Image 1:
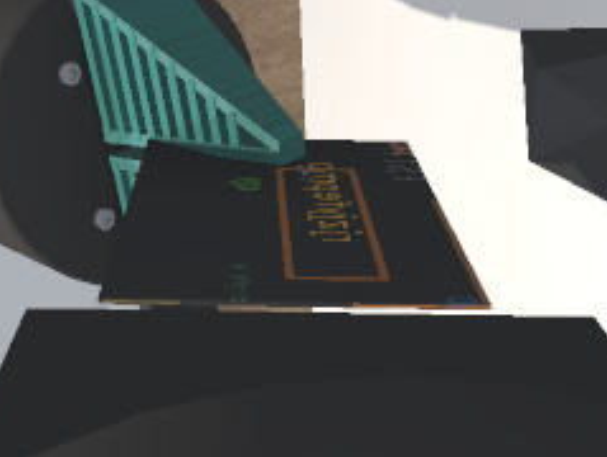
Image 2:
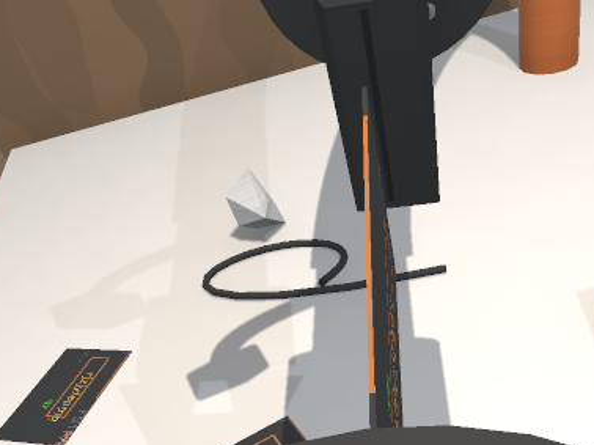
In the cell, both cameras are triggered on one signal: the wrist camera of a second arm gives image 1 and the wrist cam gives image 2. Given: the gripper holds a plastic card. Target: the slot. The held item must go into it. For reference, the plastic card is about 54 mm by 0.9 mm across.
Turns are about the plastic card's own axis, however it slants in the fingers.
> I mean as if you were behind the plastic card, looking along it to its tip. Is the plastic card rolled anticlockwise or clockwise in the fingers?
anticlockwise
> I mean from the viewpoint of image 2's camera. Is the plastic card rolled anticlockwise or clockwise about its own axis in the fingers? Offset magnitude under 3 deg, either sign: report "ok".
anticlockwise
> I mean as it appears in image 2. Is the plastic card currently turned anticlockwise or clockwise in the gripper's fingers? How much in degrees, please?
anticlockwise, 10 deg
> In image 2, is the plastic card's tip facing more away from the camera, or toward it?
away
